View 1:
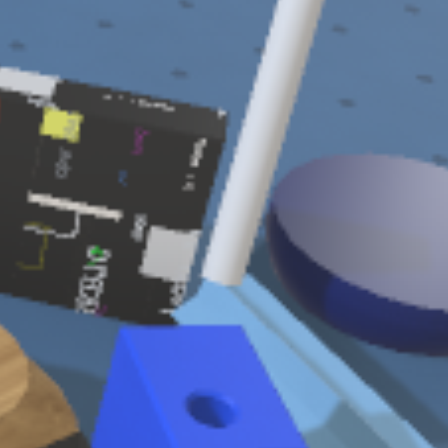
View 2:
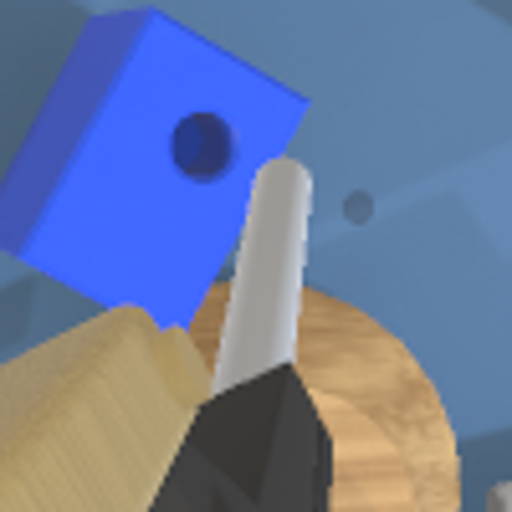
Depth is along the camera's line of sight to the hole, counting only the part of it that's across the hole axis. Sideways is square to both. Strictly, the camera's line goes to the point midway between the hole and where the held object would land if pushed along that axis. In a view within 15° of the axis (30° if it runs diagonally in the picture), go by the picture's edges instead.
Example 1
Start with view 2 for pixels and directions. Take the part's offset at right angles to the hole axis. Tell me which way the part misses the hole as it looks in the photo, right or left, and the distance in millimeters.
Right, 2.9 millimeters
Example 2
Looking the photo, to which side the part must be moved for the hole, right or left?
Left
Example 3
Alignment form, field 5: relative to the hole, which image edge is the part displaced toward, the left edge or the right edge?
Right edge
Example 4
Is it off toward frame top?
No
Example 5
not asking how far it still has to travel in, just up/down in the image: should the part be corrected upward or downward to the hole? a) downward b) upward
b
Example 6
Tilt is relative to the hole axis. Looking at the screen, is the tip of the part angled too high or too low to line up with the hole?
Too high
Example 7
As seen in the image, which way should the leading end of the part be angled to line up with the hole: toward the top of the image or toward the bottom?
bottom
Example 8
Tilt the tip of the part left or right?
Left
